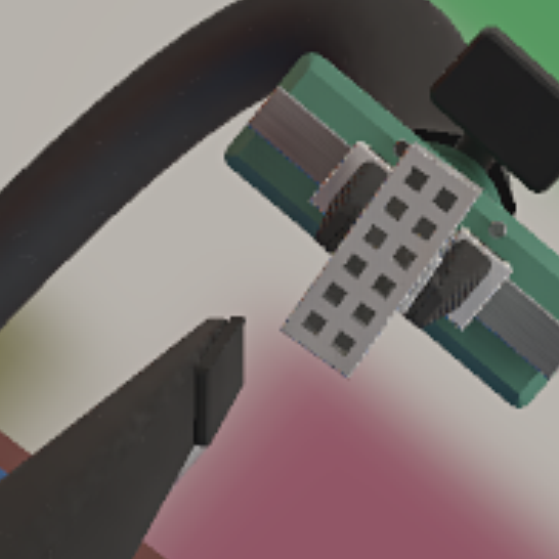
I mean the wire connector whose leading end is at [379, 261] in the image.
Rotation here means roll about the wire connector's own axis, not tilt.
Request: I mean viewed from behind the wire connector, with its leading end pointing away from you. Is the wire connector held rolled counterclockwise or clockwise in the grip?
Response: clockwise
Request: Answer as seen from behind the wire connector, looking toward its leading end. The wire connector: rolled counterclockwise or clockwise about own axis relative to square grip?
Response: clockwise
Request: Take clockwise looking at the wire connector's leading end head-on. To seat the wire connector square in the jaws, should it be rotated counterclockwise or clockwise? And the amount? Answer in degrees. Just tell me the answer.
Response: clockwise, 5°
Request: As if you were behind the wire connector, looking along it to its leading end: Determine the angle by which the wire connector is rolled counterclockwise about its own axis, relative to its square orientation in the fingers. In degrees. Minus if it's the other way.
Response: -5
